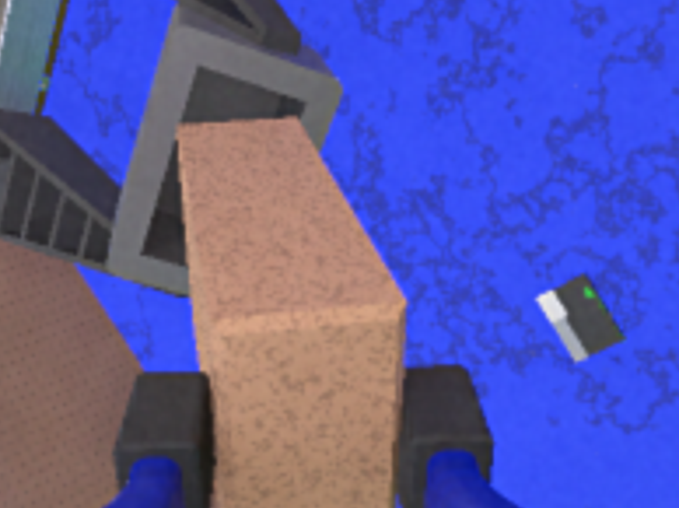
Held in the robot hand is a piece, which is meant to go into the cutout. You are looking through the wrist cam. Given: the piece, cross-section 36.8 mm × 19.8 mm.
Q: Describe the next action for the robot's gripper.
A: Tilt the piece's rear end 3° to the left and 2° toward the viewer, pivoting on its leading end. Turn it 21° clockwise, as seen from its rear end. Shift the piece 2.5 mm to the left and 3.4 mm toward the viewer. Then slide it straight in.
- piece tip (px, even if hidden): (241, 223)
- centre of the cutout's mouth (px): (221, 180)
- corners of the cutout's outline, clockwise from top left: (197, 64), (306, 102), (242, 283), (140, 254)
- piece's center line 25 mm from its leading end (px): (260, 286)
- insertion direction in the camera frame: [-0.13, -0.46, 0.88]
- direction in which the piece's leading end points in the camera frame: [-0.18, -0.48, 0.86]
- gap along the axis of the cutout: 14.5 mm
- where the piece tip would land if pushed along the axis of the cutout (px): (237, 196)
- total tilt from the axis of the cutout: 3°
